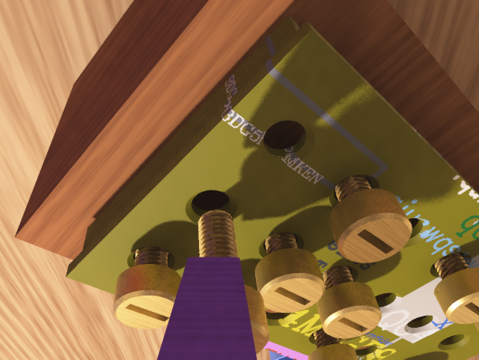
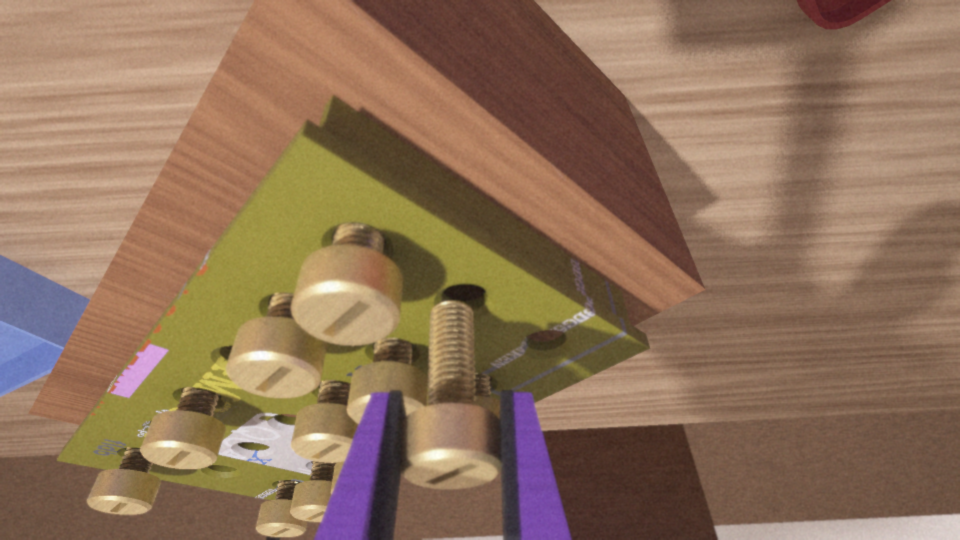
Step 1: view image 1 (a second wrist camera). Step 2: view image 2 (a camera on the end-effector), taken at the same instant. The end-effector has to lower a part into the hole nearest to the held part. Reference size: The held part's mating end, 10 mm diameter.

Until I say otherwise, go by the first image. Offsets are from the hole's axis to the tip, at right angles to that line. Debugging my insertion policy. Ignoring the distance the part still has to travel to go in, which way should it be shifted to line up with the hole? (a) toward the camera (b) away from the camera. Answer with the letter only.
a
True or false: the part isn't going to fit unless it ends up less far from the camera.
True
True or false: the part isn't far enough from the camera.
False
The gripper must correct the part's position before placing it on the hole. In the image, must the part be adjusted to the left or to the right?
To the left
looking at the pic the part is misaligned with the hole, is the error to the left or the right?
to the right
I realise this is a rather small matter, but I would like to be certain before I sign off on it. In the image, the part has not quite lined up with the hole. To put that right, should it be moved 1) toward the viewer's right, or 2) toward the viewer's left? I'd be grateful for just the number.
2
